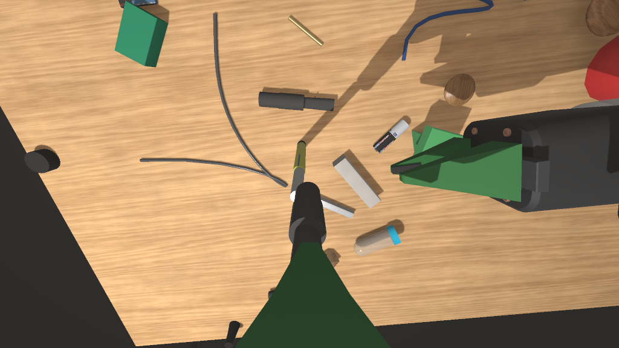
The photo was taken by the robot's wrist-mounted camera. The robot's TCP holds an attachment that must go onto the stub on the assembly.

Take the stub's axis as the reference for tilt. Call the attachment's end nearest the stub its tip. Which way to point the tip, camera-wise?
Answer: Toward the camera.

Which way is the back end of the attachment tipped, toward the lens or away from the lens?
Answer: Toward the lens

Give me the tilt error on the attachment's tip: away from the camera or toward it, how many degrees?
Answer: Away from the camera, 3°

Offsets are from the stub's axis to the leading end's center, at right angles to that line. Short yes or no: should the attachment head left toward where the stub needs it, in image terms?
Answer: Yes

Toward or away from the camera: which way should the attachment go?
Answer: Away from the camera

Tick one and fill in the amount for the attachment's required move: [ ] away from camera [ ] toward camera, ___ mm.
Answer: Away from camera, 4.2 mm
